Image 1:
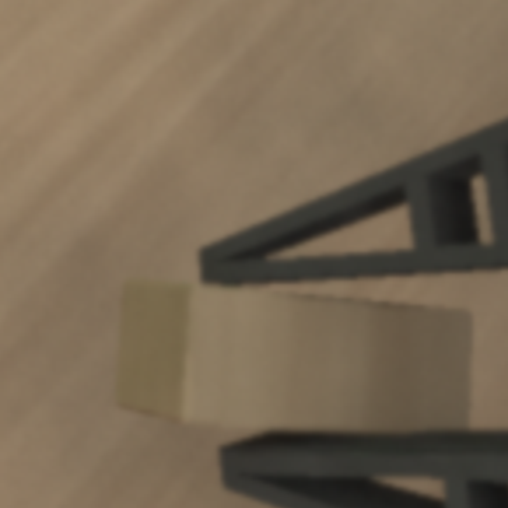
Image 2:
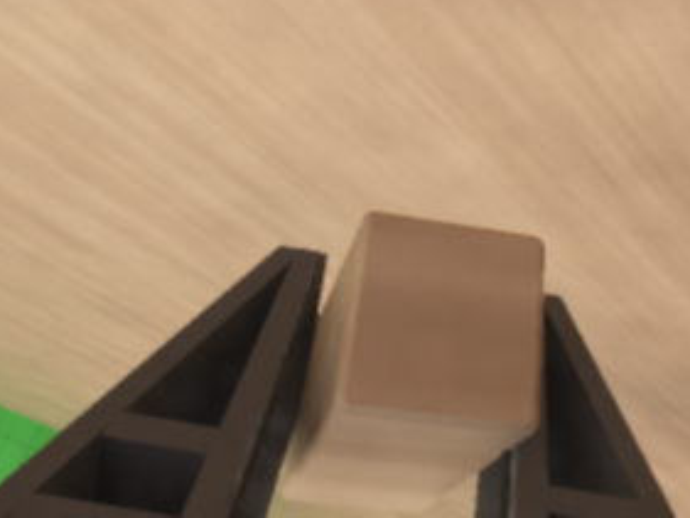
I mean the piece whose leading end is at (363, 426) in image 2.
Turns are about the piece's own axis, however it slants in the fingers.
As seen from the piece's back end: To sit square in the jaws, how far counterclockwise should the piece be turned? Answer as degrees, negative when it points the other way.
-5
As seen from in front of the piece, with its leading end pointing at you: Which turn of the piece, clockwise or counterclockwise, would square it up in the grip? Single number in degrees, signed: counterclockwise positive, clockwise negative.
5
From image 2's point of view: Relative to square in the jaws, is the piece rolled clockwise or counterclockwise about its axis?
Counterclockwise
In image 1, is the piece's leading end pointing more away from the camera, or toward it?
Toward
